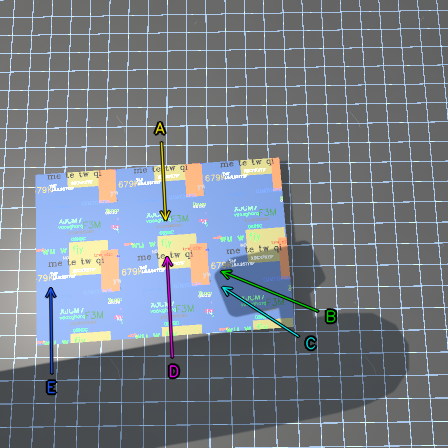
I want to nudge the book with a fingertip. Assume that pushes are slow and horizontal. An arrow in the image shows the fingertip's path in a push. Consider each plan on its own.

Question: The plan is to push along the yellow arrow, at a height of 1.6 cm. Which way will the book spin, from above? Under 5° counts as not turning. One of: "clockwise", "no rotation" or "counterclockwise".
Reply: no rotation

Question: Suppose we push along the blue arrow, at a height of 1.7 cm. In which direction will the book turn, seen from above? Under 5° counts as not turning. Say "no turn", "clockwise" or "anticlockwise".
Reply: clockwise
